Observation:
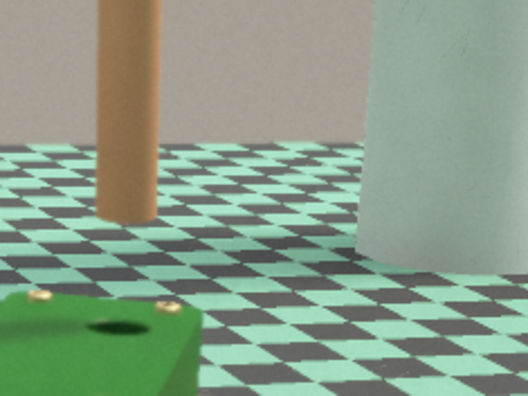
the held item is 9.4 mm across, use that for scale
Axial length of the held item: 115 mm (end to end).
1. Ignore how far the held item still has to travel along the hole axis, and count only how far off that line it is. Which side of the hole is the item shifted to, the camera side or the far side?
The far side, 3.4 mm.

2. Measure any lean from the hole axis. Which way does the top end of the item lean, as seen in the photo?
Left

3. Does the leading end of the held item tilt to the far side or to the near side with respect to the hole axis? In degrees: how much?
6° to the far side
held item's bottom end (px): [126, 214]
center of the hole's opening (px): [118, 326]
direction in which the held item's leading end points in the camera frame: [0.01, 0.92, 0.38]
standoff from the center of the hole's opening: 16.8 mm
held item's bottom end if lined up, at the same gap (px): [124, 219]
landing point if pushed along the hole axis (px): [119, 321]
